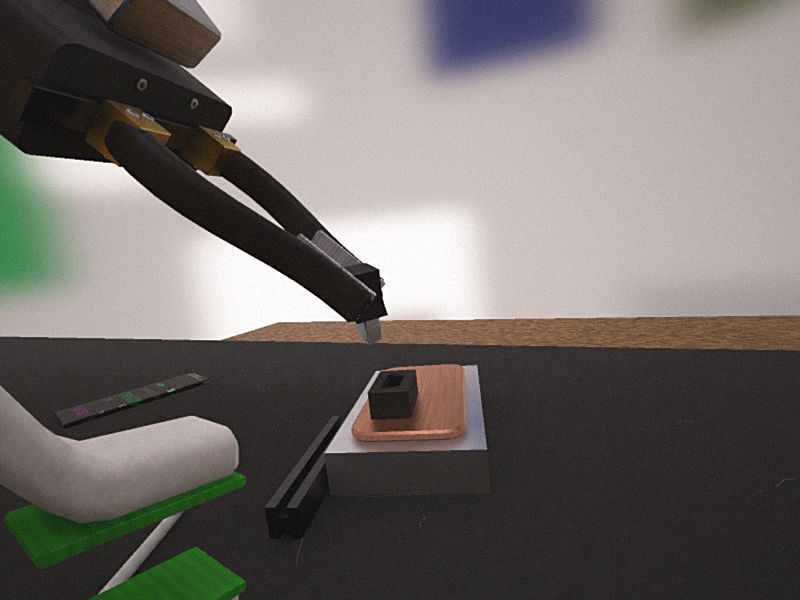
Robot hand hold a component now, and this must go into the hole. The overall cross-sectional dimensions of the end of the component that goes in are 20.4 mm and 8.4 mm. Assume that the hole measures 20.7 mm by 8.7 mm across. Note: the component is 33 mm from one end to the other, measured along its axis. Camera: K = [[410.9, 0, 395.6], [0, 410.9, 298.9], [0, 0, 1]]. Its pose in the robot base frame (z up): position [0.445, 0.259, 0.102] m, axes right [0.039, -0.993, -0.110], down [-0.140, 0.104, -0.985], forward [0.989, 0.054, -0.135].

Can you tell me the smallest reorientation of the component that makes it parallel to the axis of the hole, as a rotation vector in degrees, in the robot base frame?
[3, 10, 0]

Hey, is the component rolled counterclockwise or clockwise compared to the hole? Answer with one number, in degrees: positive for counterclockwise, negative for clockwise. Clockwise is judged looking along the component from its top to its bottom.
28.6

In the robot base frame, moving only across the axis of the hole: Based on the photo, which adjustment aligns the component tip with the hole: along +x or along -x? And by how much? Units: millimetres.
0.6 mm +x

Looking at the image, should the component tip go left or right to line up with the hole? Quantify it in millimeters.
8.3 mm right

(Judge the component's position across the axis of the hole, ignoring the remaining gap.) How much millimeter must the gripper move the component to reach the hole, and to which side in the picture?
8.3 mm to the right

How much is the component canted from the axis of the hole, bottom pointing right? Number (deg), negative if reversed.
3.9

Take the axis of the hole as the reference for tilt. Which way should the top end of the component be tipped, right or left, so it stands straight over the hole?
It should be tipped right.

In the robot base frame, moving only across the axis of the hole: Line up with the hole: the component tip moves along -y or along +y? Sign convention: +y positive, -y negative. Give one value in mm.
-8.3

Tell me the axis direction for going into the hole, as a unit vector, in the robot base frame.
[0.00, 0.00, -1.00]

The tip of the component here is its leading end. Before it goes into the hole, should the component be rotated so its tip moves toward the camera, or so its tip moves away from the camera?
It should be rotated so its tip moves toward the camera.

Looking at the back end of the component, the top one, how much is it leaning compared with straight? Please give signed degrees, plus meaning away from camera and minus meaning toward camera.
-9.2°

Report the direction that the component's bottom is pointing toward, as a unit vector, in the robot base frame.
[0.17, -0.05, -0.98]
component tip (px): [370, 336]
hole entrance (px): [393, 380]
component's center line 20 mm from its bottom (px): [362, 297]
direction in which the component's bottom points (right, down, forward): [0.17, 0.94, 0.30]
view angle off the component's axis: 68.4 degrees
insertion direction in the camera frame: [0.11, 0.98, 0.14]
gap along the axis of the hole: 23.2 mm
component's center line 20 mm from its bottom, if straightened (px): [365, 295]
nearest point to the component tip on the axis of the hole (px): [387, 334]
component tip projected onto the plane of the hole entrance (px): [376, 382]
